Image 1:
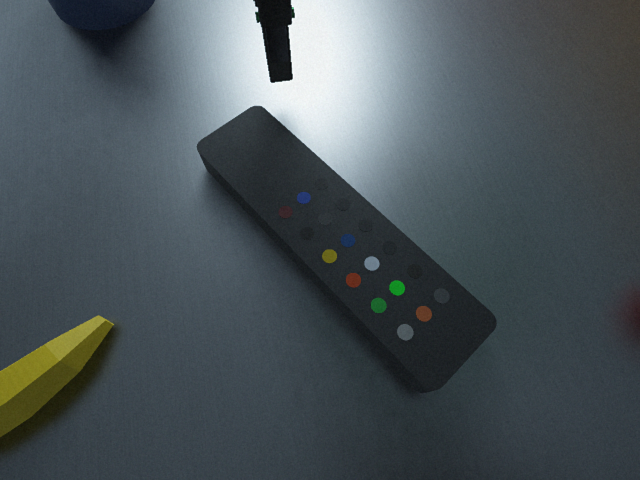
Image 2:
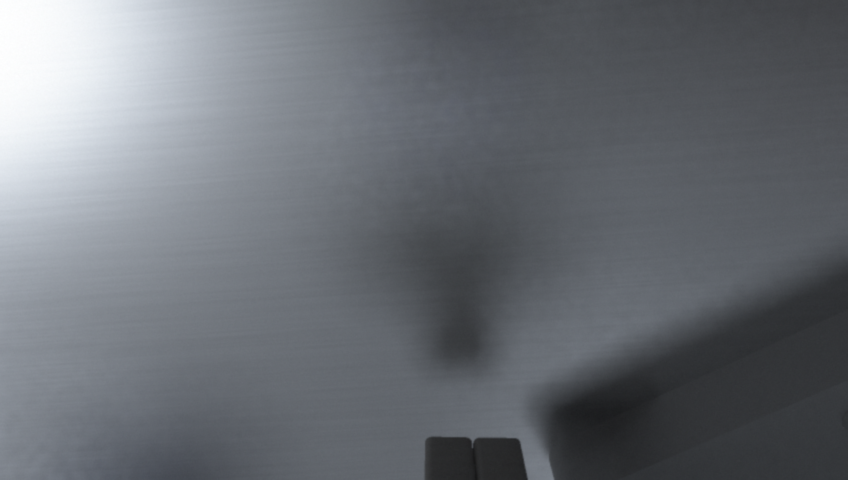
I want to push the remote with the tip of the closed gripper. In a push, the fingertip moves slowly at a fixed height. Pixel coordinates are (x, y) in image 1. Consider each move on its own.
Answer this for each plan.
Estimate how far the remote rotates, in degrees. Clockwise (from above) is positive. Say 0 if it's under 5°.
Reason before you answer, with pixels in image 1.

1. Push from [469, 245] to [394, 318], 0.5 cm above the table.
Center of mass: [330, 232]
Looking along the push, its line passes 5.2 cm left of the center of mass.
Pushing on the left turns it clockwise.
Answer: 21

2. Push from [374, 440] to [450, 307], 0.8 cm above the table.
Center of mass: [330, 232]
Looking along the push, its line passes 6.8 cm right of the center of mass.
Pushing on the right turns it counterclockwise.
Answer: -24

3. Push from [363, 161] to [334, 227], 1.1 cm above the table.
Center of mass: [330, 232]
Looking along the push, its line passes 0.1 cm left of the center of mass.
That leaves almost no lever to turn it.
Answer: 0

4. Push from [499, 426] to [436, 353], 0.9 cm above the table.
Center of mass: [330, 232]
The line of the push goes through the center of mass.
That leaves almost no lever to turn it.
Answer: 0

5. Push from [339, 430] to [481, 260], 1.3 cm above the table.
Center of mass: [330, 232]
Looking along the push, its line passes 6.4 cm right of the center of mass.
Pushing on the right turns it counterclockwise.
Answer: -38

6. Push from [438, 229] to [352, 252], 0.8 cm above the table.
Center of mass: [330, 232]
Looking along the push, its line passes 1.3 cm left of the center of mass.
Pushing on the left turns it clockwise.
Answer: 18

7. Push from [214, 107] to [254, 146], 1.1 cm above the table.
Center of mass: [330, 232]
Looking along the push, its line passes 0.4 cm left of the center of mass.
That leaves almost no lever to turn it.
Answer: 0
